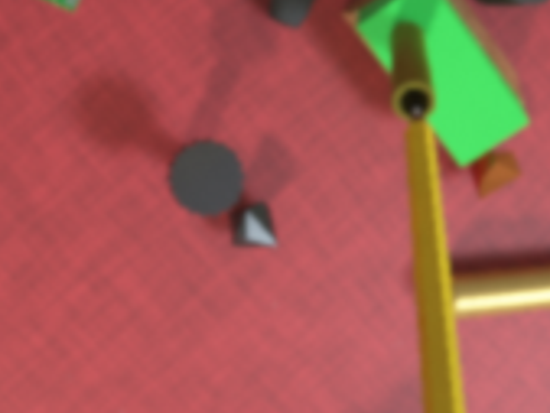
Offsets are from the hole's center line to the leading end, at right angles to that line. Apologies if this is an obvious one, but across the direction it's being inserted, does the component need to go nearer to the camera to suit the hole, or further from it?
further
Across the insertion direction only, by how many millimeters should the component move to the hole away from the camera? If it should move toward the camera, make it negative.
+1.5 mm
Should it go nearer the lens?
No
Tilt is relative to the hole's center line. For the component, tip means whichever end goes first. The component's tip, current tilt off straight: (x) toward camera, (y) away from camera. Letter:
x
